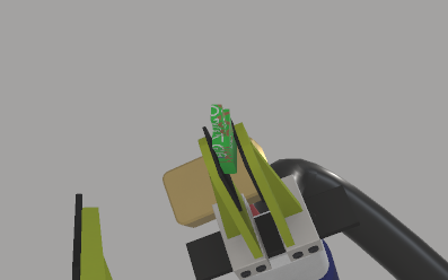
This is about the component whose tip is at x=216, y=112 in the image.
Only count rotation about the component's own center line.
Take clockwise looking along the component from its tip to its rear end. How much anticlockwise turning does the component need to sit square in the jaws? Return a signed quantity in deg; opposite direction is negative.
19.2
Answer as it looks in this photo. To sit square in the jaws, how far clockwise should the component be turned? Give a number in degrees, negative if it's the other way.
-19.2
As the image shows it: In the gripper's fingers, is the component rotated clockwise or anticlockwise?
clockwise
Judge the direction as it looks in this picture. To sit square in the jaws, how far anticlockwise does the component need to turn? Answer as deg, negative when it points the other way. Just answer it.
19.2
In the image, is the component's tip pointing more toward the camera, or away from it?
toward
